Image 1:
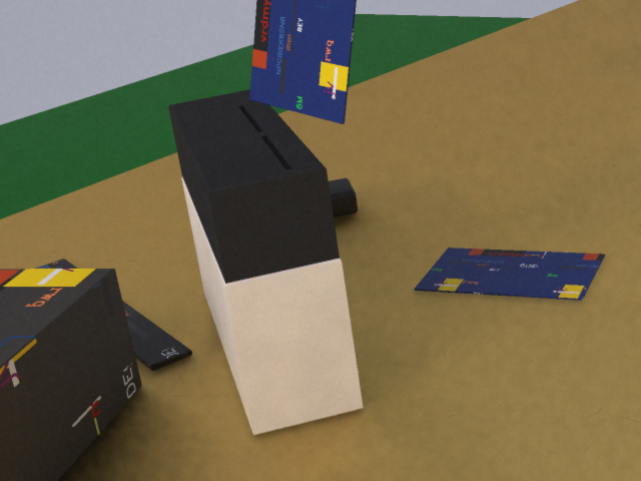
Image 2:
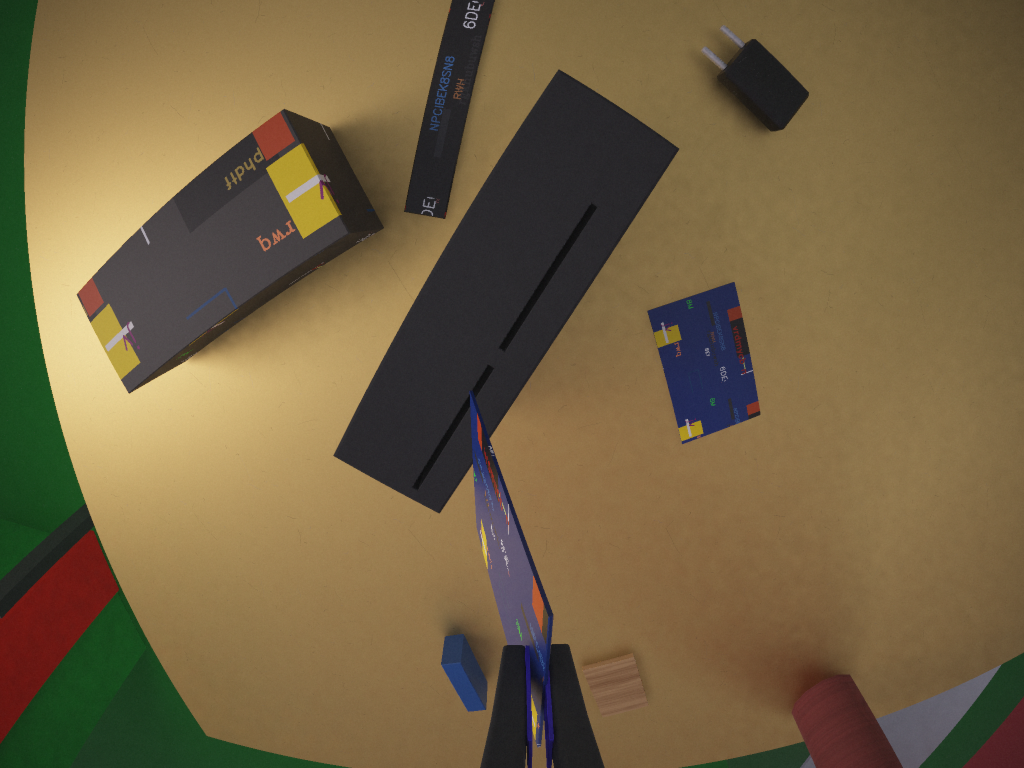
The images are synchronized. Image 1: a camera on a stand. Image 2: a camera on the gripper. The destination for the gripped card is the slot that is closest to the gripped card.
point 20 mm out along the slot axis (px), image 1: [268, 103]
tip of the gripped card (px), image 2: [474, 464]
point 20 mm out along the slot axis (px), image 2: [443, 458]
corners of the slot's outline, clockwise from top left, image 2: [488, 365], [494, 368], [418, 490], [412, 487]
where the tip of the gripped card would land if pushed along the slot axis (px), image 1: [300, 145]
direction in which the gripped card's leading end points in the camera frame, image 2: [-0.22, -0.42, 0.88]

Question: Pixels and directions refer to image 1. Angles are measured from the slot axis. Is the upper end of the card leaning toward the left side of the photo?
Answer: No
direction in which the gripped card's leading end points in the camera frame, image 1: [-0.09, 0.95, 0.29]
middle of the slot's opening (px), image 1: [275, 151]
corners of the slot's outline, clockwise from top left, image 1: [261, 136], [266, 134], [292, 168], [286, 169]

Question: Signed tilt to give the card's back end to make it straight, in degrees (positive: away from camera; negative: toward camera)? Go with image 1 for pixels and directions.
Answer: -4°

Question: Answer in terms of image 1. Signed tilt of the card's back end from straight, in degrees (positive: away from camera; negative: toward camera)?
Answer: +4°

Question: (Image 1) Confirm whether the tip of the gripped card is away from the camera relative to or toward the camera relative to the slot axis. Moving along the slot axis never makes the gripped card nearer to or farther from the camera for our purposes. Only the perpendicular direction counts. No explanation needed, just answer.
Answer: away

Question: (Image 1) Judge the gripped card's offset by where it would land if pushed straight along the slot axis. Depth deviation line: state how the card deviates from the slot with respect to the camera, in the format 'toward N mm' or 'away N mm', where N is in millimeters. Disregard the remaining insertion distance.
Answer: away 2.0 mm
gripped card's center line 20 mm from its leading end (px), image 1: [299, 62]
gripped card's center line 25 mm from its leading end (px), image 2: [488, 512]
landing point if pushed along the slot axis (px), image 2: [477, 445]
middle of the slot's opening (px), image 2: [450, 431]

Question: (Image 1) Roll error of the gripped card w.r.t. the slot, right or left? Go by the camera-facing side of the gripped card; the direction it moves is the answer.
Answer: right
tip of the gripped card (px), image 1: [295, 111]

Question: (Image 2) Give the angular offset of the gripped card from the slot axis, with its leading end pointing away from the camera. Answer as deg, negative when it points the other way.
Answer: -3

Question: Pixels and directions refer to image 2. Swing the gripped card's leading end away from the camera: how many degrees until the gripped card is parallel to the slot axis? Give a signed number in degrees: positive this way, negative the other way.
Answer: 3
